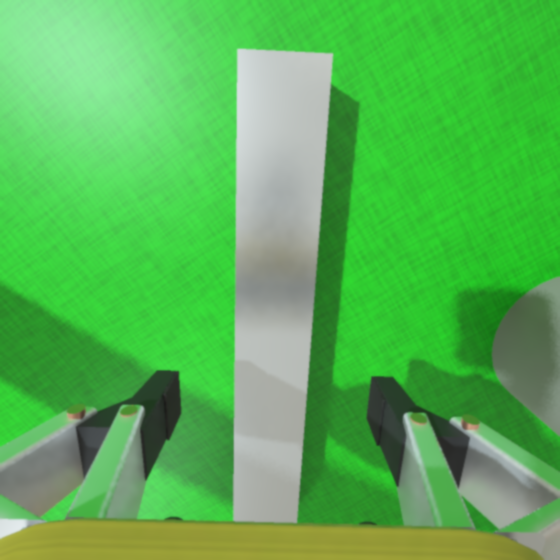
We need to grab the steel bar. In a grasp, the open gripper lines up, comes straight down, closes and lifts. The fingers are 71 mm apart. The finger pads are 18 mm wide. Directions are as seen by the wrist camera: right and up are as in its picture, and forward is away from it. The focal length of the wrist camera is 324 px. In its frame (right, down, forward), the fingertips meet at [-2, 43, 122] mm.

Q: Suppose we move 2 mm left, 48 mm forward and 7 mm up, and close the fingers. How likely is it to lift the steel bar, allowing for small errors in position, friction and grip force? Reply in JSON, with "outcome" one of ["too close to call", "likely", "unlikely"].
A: {"outcome": "too close to call"}
